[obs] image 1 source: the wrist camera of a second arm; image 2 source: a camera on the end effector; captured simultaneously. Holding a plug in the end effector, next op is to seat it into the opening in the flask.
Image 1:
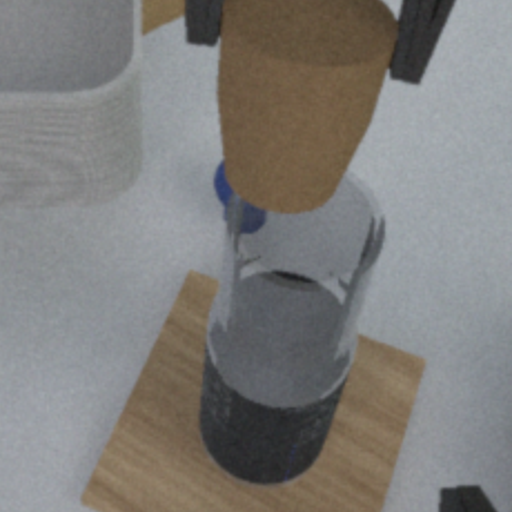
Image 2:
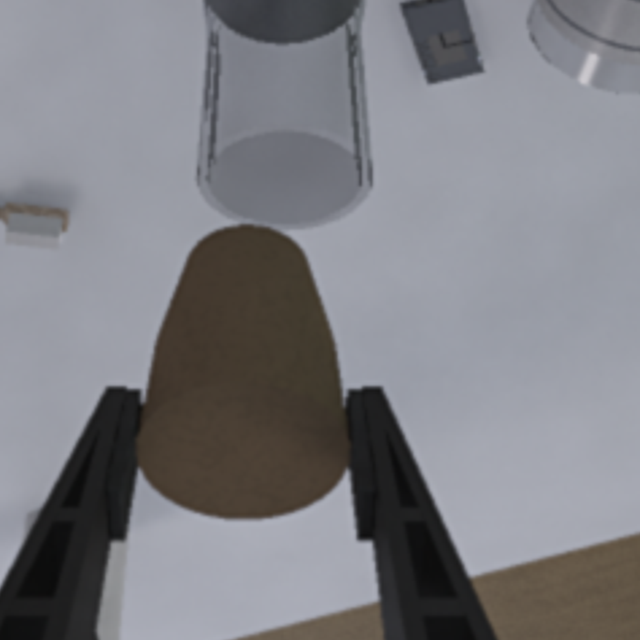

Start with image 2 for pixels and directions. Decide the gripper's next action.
Swing the plug's back end 15 deg to the far side, pivoting on its leading end. Move the plug 6.5 mm right and 2.4 mm to the near side. Then push it straight in.
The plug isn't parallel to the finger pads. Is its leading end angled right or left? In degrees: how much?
0 deg
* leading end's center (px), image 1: (280, 174)
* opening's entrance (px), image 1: (305, 220)
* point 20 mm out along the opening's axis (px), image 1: (317, 164)
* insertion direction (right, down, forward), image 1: [-0.04, 0.62, 0.79]
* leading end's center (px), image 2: (247, 272)
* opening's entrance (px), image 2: (284, 180)
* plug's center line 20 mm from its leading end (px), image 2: (245, 363)
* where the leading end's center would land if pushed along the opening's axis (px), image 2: (249, 187)
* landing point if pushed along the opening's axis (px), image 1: (272, 224)
